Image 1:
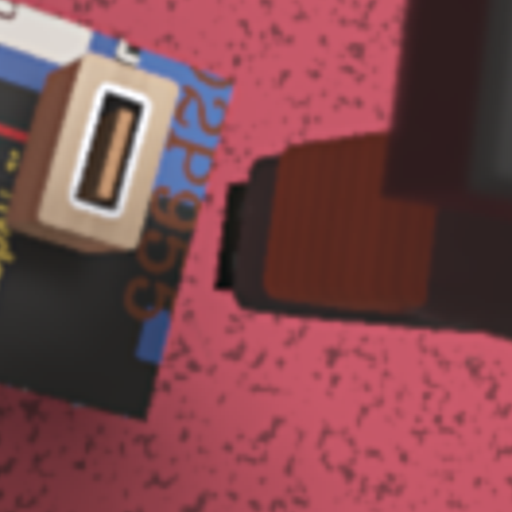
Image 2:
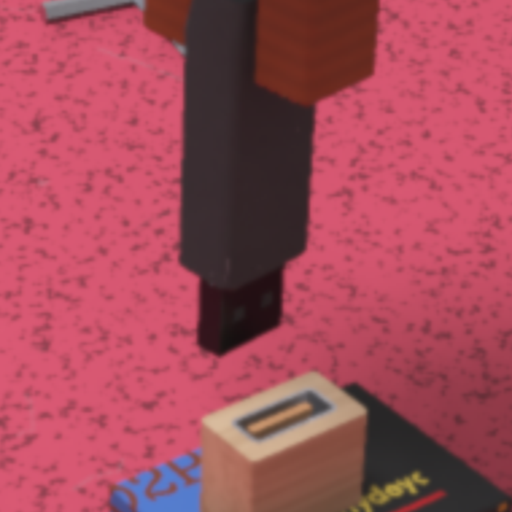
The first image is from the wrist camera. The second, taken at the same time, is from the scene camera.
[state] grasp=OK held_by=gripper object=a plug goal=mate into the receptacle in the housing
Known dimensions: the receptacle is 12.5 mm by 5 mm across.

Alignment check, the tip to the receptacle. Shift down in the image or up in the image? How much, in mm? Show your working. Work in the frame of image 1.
Tip at (237, 239), receptacle at (109, 150)
Gap along the axis ≈ 1.3 mm
Pushed straight in, it lands at (233, 239)
Its miss has a component of 108.6 px down in the image
Scale that way ≈ 9.21 px/mm
Offset = 108.6 / 9.21 = 11.8 mm
=> 11.8 mm up
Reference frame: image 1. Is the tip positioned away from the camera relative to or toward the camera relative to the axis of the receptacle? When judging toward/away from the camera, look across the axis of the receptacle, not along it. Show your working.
Image 1: tip at (237, 239), receptacle at (109, 150)
Image 2: tip at (239, 336), receptacle at (284, 415)
Let g be the gap along the axis, d the offset away from image 1's camera, and s the offset downward in image 1
s ≈ 11.8 mm
In image 1 it looks 10.9 mm out along the axis: 0.32 g + 0.94 d - 0.11 s = 10.9
In image 2 it looks 10.3 mm out along the axis: 0.81 g + 0.24 d + 0.53 s = 10.3
Solving: g = 1.3 mm, d = 12.5 mm
=> away
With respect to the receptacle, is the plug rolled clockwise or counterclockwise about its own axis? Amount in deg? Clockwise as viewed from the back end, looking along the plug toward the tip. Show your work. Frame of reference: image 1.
Across its tip, its midline runs from (230, 293) to (245, 185)
Matched to the receptacle, that would run from (224, 291) to (251, 186)
So it's rolled about 8° counterclockwise
=> 8° counterclockwise
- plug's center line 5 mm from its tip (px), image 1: (256, 238)
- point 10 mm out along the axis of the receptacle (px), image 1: (140, 142)
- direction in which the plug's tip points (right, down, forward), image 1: [-0.54, 0.00, 0.84]
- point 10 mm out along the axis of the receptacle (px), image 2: (287, 351)
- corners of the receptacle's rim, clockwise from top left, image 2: (233, 422), (310, 389), (334, 408), (257, 441)
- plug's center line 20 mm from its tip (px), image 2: (245, 204)
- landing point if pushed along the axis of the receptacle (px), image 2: (239, 344)
